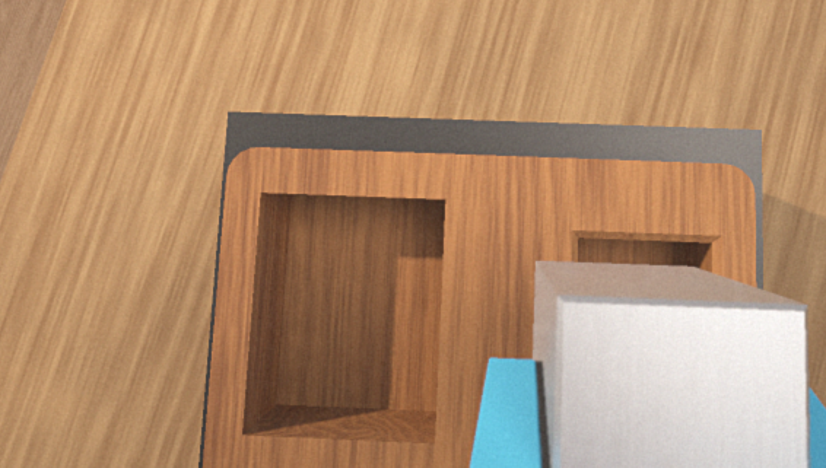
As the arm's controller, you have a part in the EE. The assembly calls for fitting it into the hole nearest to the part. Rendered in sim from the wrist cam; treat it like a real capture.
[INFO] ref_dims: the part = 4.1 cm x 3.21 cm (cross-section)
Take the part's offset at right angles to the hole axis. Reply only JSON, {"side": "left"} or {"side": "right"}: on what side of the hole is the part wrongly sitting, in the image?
{"side": "left"}

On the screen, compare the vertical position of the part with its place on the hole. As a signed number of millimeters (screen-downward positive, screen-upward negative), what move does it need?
-1.0 mm

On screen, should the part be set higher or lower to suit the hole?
higher

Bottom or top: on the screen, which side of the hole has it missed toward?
bottom
